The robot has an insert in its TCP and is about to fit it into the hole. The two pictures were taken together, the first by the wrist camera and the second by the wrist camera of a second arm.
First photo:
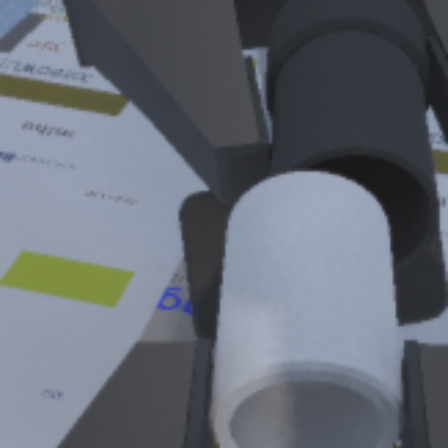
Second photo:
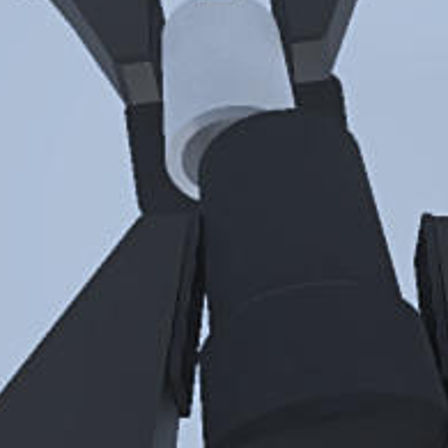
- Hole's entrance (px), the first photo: [353, 218]
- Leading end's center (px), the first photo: [308, 237]
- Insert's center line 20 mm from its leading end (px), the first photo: [307, 354]
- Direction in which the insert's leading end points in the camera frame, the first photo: [-0.01, -0.75, 0.67]
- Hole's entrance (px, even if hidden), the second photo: [280, 173]
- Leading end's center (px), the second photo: [235, 159]
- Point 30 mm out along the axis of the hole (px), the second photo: [258, 48]
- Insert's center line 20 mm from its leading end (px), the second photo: [225, 77]
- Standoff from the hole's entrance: 7.1 mm
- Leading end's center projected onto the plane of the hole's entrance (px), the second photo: [240, 192]
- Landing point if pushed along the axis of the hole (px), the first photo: [308, 201]
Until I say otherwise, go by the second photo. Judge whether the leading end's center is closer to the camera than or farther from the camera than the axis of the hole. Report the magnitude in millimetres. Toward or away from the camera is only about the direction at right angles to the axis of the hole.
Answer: 2.8 mm farther
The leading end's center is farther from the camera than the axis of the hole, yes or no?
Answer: Yes
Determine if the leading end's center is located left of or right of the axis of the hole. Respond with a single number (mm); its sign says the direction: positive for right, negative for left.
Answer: -6.2
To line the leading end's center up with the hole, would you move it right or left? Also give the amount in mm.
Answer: 6.2 mm right
